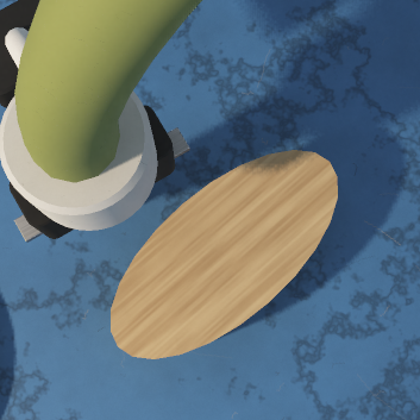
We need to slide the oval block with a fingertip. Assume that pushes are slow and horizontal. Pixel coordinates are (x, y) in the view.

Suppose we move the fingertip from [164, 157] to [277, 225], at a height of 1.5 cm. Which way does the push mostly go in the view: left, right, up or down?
right

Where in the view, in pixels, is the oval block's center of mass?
[224, 256]

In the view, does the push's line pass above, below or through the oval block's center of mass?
Above it

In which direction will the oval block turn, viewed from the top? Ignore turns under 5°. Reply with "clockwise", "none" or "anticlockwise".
clockwise
